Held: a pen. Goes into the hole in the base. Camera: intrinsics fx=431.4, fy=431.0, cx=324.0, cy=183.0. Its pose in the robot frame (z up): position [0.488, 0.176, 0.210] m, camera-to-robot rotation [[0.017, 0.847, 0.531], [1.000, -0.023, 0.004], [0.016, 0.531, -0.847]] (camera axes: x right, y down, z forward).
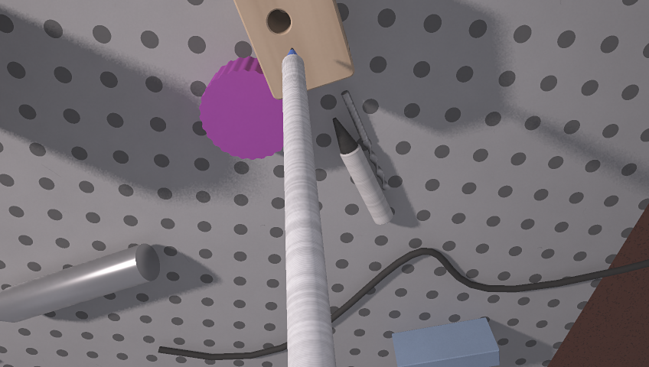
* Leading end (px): (292,48)
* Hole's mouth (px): (279,22)
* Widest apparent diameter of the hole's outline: 25 px
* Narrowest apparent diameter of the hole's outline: 23 px
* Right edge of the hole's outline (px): (290,22)
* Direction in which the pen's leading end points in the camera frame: [-0.08, -0.65, 0.75]
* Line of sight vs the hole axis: 12 degrees

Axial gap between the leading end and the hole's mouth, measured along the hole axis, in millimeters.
Unclear from nearly end-on: roughly 3 to 21 mm. A side view would settle it.
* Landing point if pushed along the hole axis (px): (293,42)

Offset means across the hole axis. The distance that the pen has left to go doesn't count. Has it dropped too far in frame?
Yes

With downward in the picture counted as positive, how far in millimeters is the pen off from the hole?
+8 mm

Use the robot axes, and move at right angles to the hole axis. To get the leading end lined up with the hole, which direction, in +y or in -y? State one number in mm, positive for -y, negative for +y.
+5

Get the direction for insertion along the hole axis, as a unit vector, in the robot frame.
[0.00, 0.00, -1.00]

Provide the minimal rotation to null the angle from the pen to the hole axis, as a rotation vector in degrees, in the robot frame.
[4, -9, 0]

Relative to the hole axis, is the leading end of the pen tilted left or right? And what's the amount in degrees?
4 degrees left

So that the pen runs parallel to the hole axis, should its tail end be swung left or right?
Left

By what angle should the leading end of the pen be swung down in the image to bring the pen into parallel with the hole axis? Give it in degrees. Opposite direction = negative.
+9

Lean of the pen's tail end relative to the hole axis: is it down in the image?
Yes

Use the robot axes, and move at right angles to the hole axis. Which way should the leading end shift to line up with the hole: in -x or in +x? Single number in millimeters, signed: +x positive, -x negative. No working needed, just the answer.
-8
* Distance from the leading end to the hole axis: 9 mm
